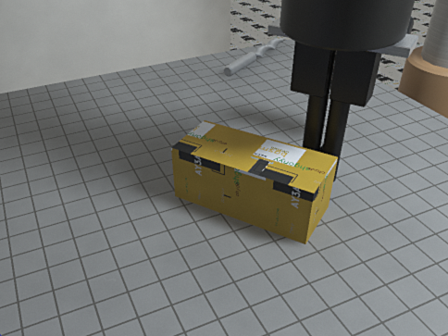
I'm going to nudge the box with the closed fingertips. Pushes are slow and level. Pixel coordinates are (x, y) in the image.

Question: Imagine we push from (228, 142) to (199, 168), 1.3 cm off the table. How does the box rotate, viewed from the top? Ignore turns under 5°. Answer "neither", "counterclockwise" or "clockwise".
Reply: counterclockwise
